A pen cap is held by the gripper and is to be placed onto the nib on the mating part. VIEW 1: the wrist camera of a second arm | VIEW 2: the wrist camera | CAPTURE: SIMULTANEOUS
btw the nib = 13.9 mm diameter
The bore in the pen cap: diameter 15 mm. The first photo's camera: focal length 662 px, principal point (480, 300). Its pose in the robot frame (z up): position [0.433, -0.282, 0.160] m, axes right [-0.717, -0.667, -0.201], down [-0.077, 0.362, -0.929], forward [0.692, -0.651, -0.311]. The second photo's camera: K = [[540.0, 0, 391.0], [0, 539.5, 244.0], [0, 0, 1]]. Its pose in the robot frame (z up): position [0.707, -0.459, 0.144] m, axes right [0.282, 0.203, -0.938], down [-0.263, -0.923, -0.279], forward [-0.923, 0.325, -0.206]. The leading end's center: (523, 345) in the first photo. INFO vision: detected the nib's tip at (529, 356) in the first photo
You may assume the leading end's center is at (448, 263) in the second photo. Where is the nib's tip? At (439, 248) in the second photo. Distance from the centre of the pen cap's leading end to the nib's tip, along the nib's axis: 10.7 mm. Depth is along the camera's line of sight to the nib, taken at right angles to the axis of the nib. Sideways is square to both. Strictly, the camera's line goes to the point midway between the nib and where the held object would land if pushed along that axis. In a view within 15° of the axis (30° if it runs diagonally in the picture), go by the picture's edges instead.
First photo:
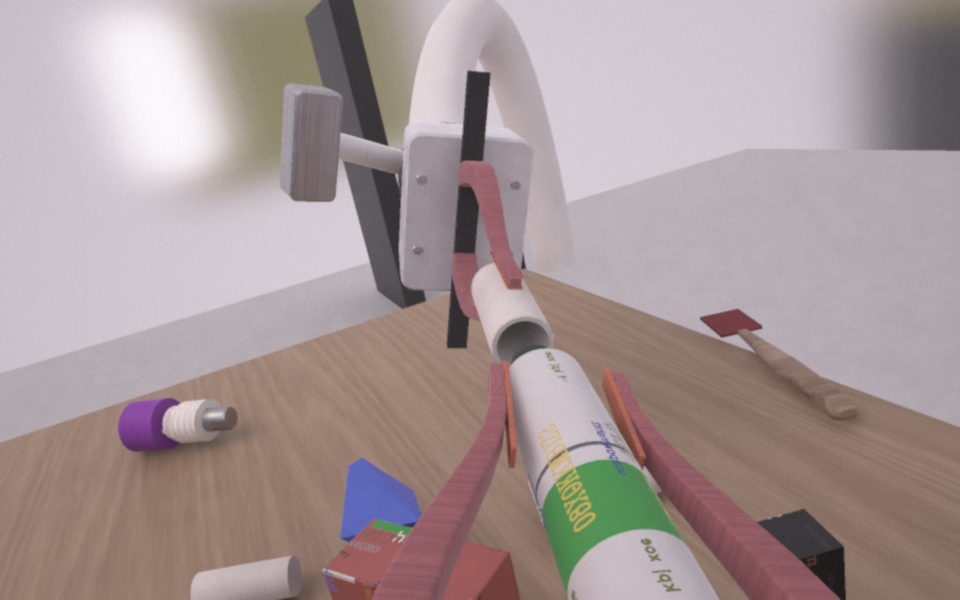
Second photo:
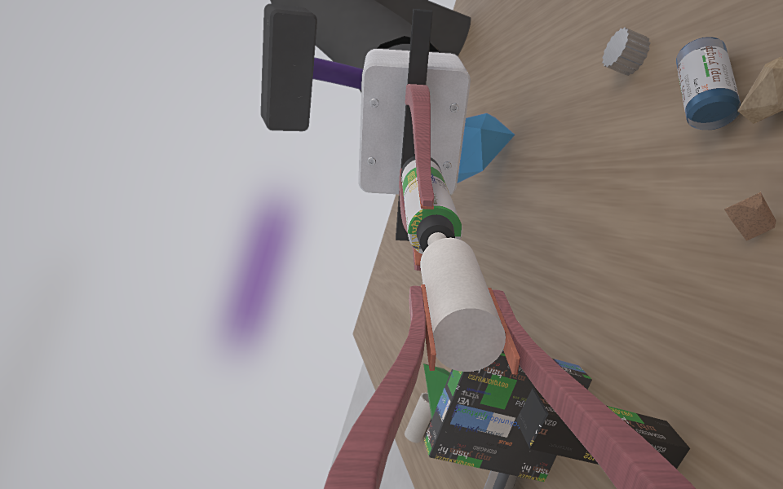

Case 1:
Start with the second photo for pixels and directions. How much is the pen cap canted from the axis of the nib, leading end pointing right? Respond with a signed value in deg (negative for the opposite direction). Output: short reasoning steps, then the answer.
Leading end at (448, 263)
30 mm back along its center line: (459, 308)
If it were straight, that would be at (460, 307)
The difference has a component of 0.2 px left
At about 3.69 px/mm, that's 0.2 / 3.69 = 0.1 mm
Its back end leans asin(0.1 / 30) = 0° that way
Answer: 0
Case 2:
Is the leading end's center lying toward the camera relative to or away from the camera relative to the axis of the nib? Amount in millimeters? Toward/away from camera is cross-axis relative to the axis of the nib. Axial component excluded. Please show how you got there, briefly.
The second photo: leading end at (448, 263), nib at (439, 248)
The first photo: leading end at (523, 345), nib at (529, 356)
Let g be the gap along the axis, d the offset away from the second photo's camera, and s the offset to the right in the second photo
s ≈ 1.6 mm
In the second photo it looks 5.4 mm out along the axis: 0.39 g + 0.92 d - 0.01 s = 5.4
In the first photo it looks 3.4 mm out along the axis: 0.48 g - 0.64 d - 0.59 s = 3.4
Solving: g = 10.8 mm, d = 1.3 mm
Answer: Away, 1.3 mm
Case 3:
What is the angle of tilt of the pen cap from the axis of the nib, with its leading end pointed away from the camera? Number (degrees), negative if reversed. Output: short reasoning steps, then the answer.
Leading end at (448, 263)
30 mm back along its center line: (459, 308)
If it were straight, that would be at (460, 307)
The difference has a component of 0.1 px away from the camera
At about 3.23 px/mm, that's 0.1 / 3.23 = 0.0 mm
Its back end leans asin(0.0 / 30) = 0° that way
Answer: 0
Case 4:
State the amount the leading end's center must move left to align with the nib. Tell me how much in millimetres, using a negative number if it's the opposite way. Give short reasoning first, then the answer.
Leading end at (448, 263), nib at (439, 248)
Gap along the axis ≈ 10.7 mm
Pushed straight on, it lands at (444, 250)
Its miss has a component of 4.6 px right
Scale that way ≈ 2.94 px/mm
Offset = 4.6 / 2.94 = 1.6 mm
Answer: 1.6
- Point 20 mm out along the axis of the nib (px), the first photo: (515, 326)
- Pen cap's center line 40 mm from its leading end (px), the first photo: (500, 294)
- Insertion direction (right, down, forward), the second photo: [-0.01, -0.37, 0.93]
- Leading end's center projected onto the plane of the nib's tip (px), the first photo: (531, 363)
